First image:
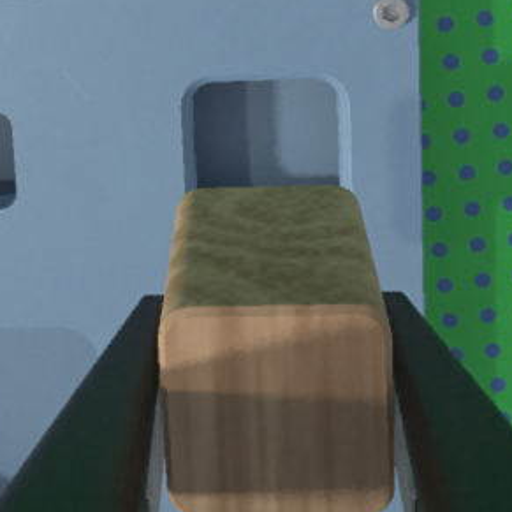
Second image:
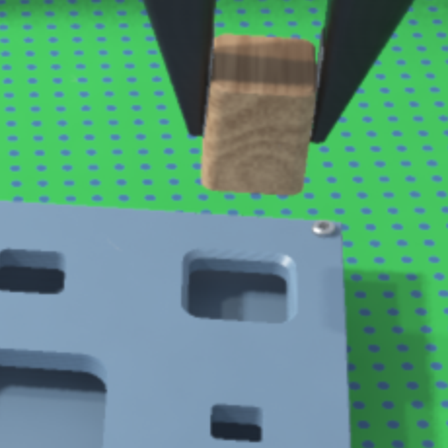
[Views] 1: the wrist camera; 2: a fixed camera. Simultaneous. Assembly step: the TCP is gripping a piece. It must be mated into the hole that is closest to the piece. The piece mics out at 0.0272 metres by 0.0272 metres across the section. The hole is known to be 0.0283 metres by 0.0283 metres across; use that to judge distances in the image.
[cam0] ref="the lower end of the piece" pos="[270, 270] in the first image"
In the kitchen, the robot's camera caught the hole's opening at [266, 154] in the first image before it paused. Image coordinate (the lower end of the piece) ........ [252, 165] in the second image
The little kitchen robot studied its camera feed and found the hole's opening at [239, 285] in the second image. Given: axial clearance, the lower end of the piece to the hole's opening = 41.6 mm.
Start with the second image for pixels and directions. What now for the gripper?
It's lined up and straight, so push it straight in.

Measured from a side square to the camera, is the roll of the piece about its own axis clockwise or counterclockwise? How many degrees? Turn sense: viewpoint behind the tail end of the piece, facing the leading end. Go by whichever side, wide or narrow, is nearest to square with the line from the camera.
Counterclockwise, 4°
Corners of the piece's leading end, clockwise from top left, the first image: [181, 191], [353, 187], [357, 347], [189, 350]
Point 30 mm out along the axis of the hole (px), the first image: [269, 230]
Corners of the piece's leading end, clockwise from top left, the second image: [205, 135], [298, 141], [300, 196], [203, 190]
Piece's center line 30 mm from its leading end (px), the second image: [263, 72]
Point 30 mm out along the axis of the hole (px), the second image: [248, 199]
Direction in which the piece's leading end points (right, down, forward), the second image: [0.01, 0.76, 0.65]
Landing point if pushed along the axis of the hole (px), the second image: [238, 285]
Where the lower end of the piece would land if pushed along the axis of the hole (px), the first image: [266, 157]
